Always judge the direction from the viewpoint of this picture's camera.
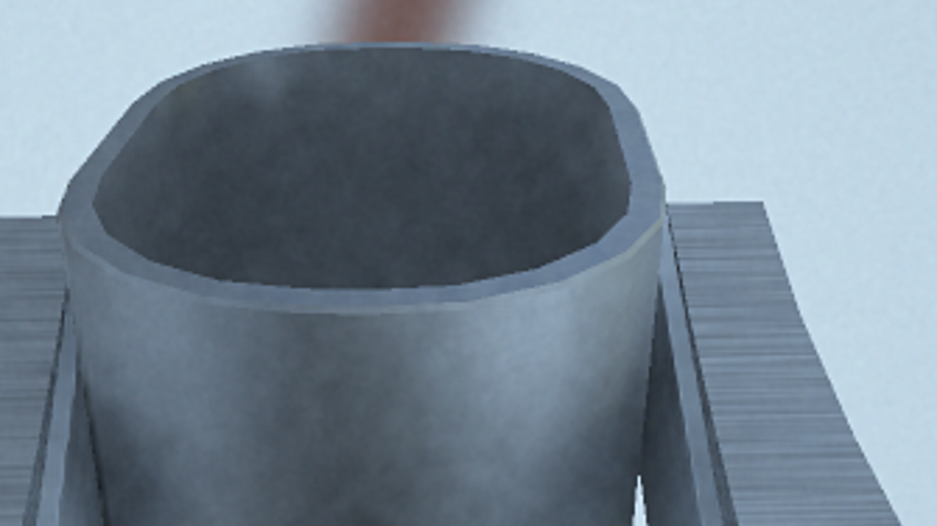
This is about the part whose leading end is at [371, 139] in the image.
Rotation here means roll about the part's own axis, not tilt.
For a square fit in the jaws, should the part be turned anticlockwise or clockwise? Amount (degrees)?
5 degrees anticlockwise

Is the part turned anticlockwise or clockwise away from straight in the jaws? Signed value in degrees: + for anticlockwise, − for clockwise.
-5
